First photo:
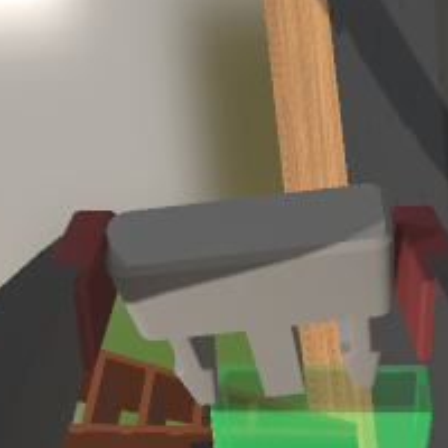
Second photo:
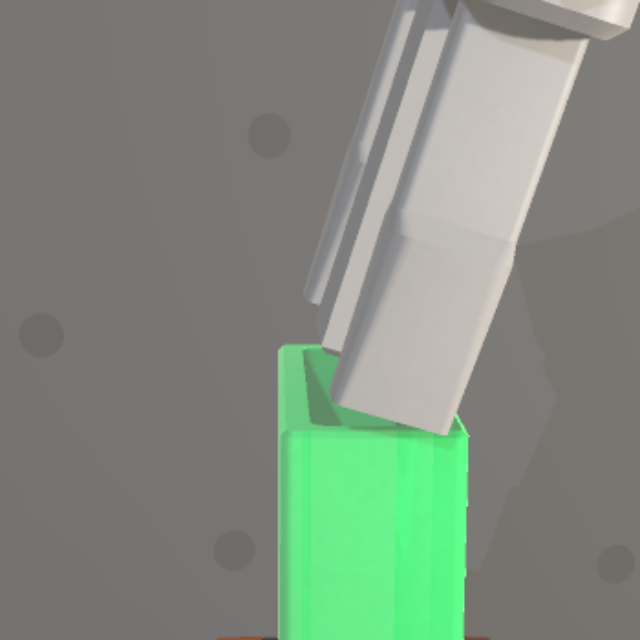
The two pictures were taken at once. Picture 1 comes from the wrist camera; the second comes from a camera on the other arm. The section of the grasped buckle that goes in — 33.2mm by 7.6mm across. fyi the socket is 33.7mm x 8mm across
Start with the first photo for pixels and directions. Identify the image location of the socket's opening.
(321, 387)

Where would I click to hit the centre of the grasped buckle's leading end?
(284, 376)

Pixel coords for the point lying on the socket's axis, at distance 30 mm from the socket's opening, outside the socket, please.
(324, 250)

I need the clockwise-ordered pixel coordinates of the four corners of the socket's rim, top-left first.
(225, 370), (416, 371), (420, 405), (222, 404)

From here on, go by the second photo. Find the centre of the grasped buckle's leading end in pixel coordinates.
(367, 355)

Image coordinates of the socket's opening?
(360, 381)

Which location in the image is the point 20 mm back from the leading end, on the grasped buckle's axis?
(463, 72)

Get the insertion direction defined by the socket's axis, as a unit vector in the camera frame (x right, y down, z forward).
[0.00, 0.97, 0.23]

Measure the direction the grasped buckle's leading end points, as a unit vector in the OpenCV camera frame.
[-0.30, 0.90, 0.31]

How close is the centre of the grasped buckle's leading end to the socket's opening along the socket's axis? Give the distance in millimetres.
2.9 mm

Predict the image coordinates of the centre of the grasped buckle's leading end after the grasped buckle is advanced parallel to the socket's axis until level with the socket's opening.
(367, 396)

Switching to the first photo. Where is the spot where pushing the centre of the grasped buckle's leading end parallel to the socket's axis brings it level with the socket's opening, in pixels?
(284, 387)

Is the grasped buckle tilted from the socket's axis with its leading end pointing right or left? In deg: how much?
Right, 6°

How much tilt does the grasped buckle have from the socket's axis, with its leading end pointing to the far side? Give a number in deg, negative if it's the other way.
17

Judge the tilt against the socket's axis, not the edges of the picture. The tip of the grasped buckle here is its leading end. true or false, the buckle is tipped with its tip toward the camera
false

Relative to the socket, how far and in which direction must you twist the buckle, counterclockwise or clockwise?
Twist it 4° clockwise.

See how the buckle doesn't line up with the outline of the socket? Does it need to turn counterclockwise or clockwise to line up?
clockwise

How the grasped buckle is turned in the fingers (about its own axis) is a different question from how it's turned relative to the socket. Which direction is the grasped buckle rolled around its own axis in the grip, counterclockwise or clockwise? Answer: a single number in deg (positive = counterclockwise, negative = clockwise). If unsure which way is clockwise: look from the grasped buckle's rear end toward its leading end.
1

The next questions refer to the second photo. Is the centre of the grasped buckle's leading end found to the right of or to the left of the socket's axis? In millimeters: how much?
Right, 0.5 mm

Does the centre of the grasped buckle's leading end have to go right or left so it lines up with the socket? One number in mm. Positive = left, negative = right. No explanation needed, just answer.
0.5
